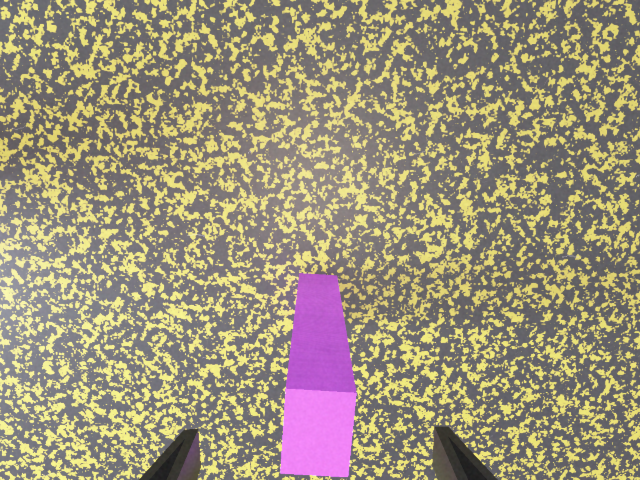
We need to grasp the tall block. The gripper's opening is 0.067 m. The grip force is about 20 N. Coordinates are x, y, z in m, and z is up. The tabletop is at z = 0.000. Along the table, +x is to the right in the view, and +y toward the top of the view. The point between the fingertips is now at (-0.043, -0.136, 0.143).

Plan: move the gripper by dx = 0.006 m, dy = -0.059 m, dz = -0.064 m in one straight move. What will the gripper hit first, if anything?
Nothing

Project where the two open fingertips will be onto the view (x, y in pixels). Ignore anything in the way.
(257, 465) and (403, 464)

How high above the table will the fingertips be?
0.079 m
